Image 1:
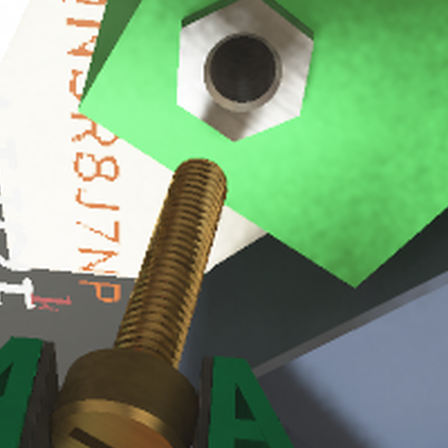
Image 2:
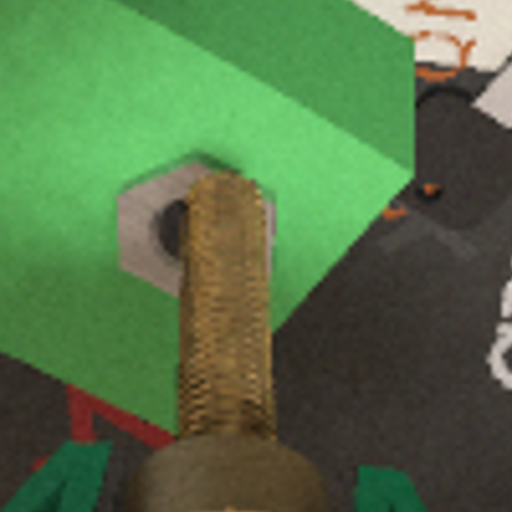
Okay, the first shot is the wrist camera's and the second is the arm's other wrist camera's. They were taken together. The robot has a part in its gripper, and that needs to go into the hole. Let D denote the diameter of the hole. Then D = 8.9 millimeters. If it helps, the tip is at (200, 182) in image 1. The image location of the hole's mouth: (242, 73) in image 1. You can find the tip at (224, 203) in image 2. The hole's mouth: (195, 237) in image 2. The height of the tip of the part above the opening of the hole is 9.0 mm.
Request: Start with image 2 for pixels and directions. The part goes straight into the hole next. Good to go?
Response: No. Swing the part's tail end 7.1° left, pivoting on its tip. Shift the part 2.1 mm left and 11.3 mm away from the camera. Then push it straight in.
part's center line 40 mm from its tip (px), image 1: (133, 395)
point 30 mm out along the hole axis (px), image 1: (235, 214)
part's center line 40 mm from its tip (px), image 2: (226, 501)
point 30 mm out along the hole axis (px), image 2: (148, 422)
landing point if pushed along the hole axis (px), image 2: (235, 157)
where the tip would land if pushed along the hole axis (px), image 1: (204, 144)
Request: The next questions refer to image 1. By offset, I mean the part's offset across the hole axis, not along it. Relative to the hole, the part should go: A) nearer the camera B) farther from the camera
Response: A
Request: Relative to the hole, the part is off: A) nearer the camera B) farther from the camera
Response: B
